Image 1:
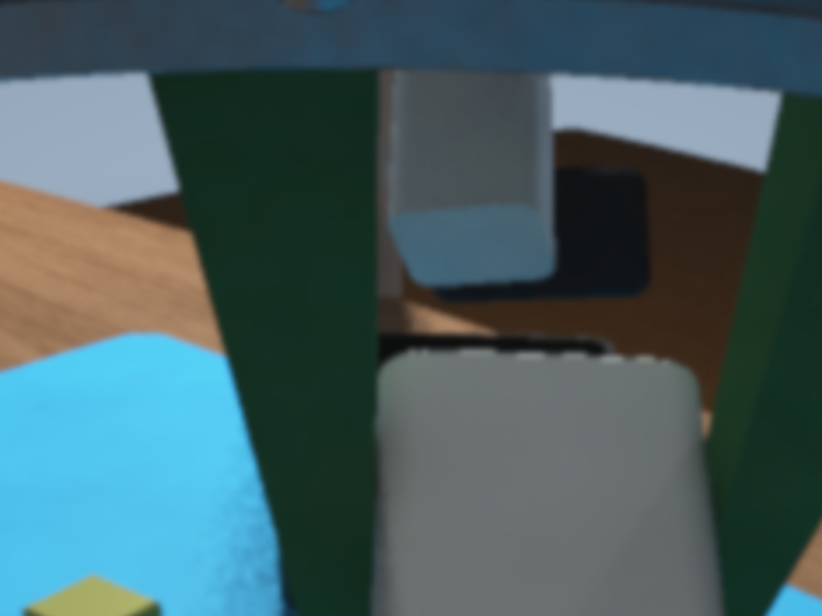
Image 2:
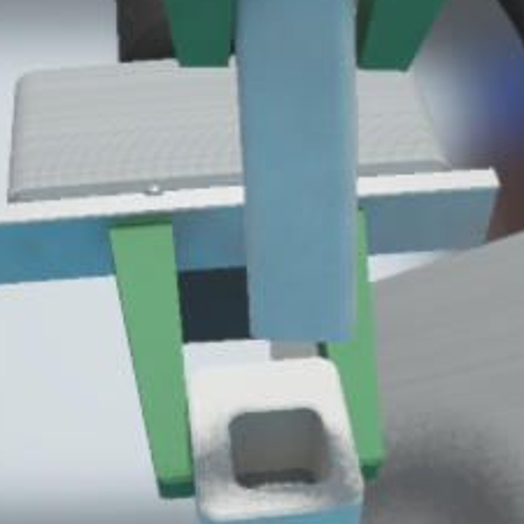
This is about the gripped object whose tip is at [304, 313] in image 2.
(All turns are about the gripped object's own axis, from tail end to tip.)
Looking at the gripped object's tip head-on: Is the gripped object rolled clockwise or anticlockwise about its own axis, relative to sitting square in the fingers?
Anticlockwise
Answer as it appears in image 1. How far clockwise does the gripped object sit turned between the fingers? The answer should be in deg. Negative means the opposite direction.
-10
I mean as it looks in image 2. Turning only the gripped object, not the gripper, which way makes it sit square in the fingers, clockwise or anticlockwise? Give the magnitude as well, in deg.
Anticlockwise, 10 degrees
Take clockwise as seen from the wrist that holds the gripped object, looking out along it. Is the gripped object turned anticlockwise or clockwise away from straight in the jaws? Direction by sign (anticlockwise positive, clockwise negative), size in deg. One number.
-10
